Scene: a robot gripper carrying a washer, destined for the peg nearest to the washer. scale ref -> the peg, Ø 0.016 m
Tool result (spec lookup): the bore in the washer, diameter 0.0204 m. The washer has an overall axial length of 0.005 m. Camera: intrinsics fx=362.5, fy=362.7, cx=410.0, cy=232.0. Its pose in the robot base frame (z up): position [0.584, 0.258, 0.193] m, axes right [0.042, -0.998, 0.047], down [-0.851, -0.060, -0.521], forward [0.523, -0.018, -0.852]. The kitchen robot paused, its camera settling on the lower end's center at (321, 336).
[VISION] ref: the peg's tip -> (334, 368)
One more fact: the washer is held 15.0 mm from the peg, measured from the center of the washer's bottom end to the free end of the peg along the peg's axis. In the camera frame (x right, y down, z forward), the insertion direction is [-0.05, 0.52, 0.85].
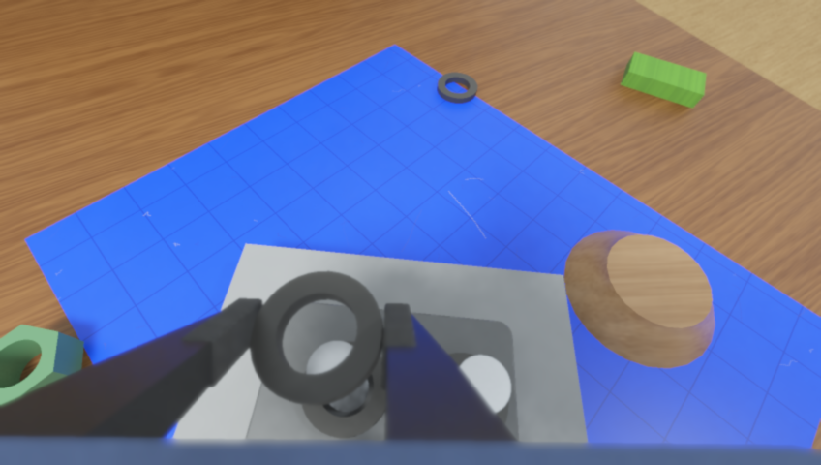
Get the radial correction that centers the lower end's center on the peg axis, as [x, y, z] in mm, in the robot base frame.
[-5.0, -2.1, 0.0]
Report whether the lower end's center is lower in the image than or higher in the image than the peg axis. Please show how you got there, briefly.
Lower end at (321, 336), peg at (334, 368)
Gap along the axis ≈ 15.0 mm
Pushed straight on, it lands at (329, 350)
Its miss has a component of 17.8 px up in the image
Scale that way ≈ 3.52 px/mm
Offset = 17.8 / 3.52 = 5.1 mm
=> higher
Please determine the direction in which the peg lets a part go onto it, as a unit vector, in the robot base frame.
[0.00, 0.00, -1.00]
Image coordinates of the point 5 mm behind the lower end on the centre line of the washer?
(317, 331)
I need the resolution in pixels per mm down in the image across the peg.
3.6
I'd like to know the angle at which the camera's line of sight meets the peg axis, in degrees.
14 degrees
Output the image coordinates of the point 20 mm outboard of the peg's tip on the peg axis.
(323, 351)
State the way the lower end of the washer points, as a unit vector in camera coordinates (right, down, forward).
[0.02, 0.51, 0.86]
